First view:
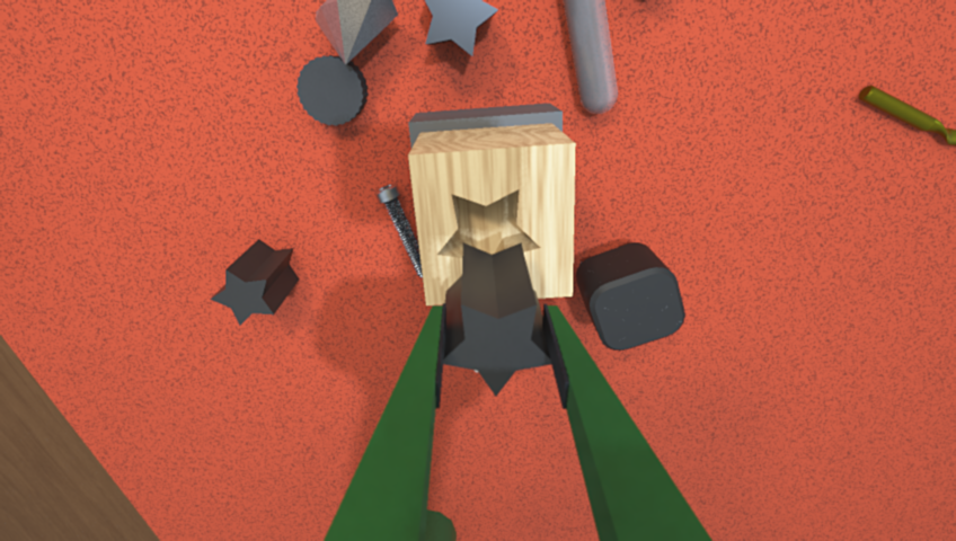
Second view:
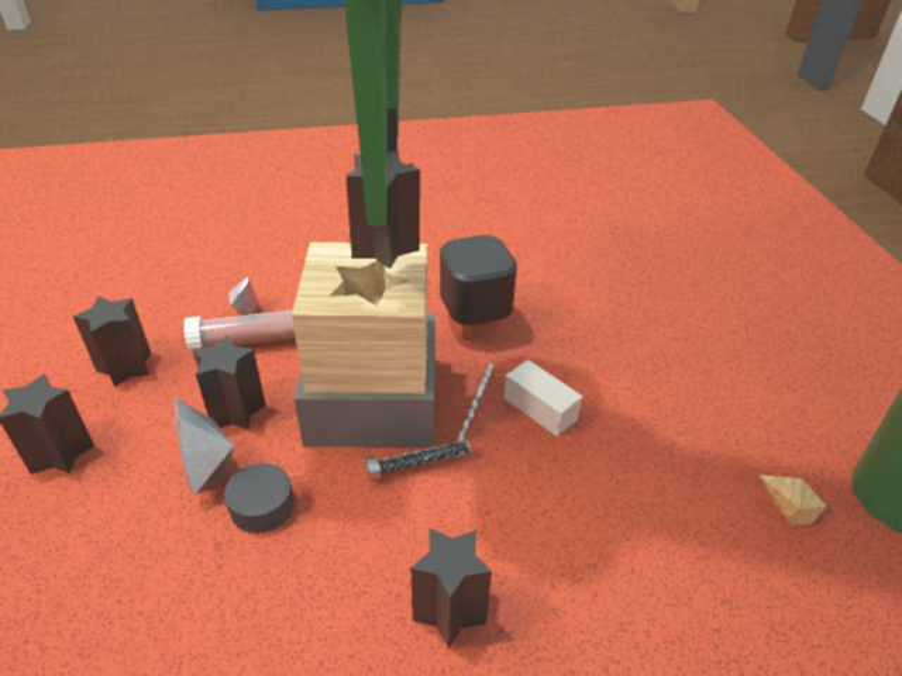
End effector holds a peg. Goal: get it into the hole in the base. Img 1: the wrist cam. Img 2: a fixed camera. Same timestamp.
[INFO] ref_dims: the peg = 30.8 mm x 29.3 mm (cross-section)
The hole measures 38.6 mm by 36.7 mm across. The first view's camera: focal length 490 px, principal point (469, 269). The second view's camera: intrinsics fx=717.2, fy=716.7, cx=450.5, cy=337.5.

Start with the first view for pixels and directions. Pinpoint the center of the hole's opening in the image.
(487, 235)

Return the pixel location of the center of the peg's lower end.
(491, 278)

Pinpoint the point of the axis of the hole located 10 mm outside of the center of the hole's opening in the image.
(489, 245)

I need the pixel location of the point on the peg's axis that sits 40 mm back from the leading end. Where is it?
(497, 346)

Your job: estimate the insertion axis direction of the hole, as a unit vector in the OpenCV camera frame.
[-0.01, -0.41, 0.91]

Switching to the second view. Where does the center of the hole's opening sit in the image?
(367, 281)

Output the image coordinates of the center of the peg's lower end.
(383, 248)

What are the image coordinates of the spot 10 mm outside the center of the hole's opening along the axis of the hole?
(365, 263)

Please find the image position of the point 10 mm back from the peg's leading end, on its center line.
(383, 230)

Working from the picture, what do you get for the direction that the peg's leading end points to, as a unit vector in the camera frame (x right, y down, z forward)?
[-0.04, 0.74, 0.67]

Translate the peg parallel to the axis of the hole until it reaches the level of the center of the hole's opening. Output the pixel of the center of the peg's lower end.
(385, 281)

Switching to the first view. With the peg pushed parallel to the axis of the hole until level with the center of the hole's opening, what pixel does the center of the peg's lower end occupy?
(488, 257)

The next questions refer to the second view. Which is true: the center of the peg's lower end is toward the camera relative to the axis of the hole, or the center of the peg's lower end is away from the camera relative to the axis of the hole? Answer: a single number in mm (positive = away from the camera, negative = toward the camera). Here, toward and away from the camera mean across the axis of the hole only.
-1

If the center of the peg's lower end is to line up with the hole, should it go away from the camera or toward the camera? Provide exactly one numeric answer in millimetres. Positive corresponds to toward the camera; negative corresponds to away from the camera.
-1

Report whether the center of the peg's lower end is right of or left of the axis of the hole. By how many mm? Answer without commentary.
right, 9 mm

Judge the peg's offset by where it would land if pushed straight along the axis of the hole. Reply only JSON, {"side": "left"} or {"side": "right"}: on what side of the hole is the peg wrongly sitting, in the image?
{"side": "right"}

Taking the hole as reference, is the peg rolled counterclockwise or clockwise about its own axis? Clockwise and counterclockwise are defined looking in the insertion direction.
clockwise

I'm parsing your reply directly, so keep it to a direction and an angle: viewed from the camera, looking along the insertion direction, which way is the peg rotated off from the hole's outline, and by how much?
clockwise 4°
